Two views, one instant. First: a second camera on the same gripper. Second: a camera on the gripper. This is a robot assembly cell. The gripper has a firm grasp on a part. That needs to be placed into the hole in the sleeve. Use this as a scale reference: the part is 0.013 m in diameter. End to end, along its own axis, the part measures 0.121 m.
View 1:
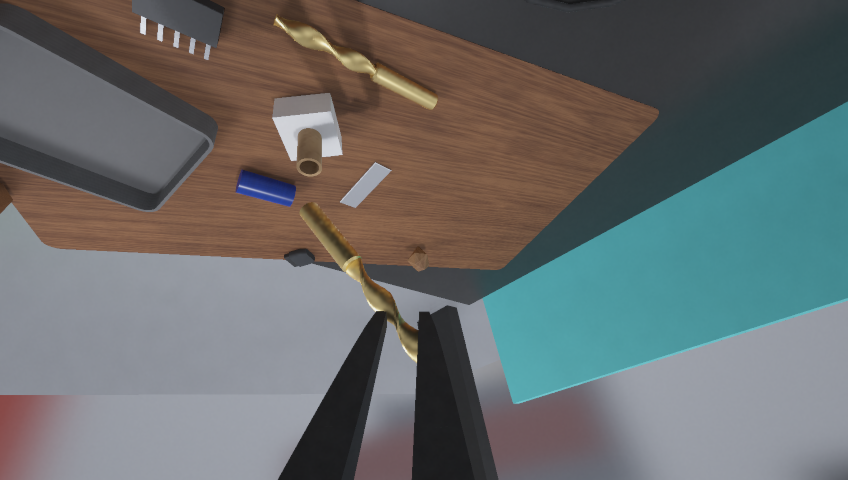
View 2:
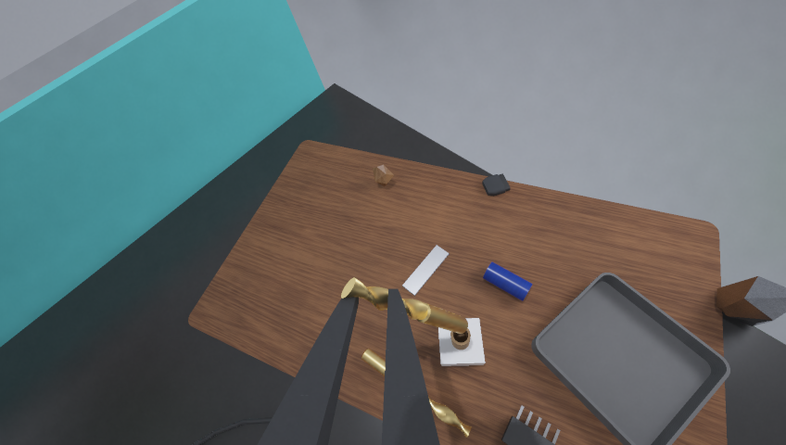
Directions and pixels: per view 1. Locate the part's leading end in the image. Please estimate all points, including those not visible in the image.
x=308, y=208
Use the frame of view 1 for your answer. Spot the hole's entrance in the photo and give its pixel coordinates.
x=309, y=167
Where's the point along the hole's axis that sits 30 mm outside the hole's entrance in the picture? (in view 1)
x=308, y=199
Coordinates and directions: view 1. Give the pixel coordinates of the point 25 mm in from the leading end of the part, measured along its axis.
x=327, y=233
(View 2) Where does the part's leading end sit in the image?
x=461, y=325
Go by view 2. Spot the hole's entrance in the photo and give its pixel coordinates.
x=460, y=334
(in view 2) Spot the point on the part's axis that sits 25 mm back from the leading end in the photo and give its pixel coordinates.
x=444, y=319
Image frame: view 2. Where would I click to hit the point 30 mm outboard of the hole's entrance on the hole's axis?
x=460, y=328
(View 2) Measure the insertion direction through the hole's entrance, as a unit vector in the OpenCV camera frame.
[0.17, 0.48, 0.86]
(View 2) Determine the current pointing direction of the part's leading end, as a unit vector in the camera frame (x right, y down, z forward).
[0.63, 0.38, 0.68]
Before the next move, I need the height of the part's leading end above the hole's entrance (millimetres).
37.5 mm
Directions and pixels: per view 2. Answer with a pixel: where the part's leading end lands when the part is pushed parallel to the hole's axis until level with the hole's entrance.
x=461, y=333
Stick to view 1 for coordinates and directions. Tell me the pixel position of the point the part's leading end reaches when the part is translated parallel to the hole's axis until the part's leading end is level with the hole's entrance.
x=308, y=168
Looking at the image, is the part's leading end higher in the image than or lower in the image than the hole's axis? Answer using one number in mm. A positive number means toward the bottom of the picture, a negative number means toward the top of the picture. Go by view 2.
-0.9
